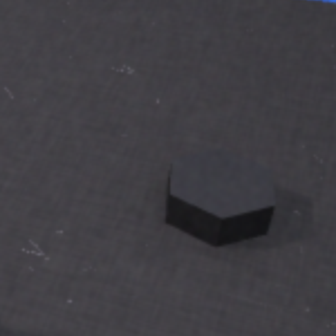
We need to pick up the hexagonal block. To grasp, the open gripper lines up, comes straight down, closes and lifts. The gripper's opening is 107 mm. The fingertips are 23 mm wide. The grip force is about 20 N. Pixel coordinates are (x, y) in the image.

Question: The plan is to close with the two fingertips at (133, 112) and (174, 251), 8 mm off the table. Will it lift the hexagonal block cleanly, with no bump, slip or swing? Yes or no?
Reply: No
